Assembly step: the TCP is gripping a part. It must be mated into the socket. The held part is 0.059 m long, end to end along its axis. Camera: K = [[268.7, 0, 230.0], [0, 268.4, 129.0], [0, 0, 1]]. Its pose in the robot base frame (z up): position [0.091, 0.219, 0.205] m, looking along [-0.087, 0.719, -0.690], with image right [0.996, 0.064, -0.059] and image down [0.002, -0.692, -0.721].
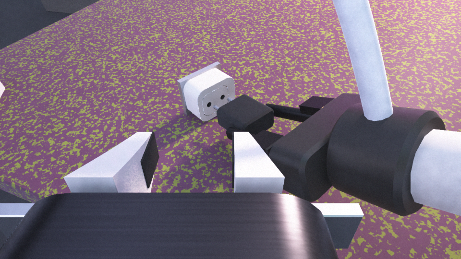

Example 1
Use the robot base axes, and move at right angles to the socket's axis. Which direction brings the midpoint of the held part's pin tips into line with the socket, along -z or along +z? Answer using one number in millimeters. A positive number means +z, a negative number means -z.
-4.9

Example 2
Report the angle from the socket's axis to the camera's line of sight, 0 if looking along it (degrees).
49°

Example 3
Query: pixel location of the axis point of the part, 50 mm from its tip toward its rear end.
(253, 122)

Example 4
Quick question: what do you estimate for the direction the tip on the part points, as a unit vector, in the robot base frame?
[-0.67, 0.73, -0.10]

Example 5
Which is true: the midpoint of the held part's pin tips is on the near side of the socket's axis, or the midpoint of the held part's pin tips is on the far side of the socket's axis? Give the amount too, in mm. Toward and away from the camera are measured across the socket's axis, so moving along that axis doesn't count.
near side, 4.7 mm

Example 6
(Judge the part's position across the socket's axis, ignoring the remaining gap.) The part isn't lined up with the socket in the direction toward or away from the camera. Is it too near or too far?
Too near

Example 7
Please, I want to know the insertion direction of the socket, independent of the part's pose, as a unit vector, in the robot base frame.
[-0.70, 0.72, 0.00]

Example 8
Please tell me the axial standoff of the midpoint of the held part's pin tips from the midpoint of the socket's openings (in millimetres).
12.0 mm

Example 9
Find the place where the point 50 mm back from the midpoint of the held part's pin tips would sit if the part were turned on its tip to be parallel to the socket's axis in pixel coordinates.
(254, 125)

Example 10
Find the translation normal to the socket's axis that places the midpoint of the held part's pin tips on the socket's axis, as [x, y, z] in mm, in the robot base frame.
[0.9, 0.9, -4.9]

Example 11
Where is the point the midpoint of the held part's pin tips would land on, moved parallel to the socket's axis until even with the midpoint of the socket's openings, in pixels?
(214, 97)

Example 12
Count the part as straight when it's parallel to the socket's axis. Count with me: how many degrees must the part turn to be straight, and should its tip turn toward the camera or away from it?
6 degrees, toward the camera.

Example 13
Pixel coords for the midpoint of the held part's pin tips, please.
(221, 102)

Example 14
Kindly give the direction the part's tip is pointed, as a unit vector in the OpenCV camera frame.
[-0.62, -0.44, 0.65]

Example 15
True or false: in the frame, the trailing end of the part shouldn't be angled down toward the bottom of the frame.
False

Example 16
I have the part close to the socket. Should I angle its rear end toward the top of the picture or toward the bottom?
Bottom

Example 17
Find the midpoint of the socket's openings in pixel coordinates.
(215, 100)

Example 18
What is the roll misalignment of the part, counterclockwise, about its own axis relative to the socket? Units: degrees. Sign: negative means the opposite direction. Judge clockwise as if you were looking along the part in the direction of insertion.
0

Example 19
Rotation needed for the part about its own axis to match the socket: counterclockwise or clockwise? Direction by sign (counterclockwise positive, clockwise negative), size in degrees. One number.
0
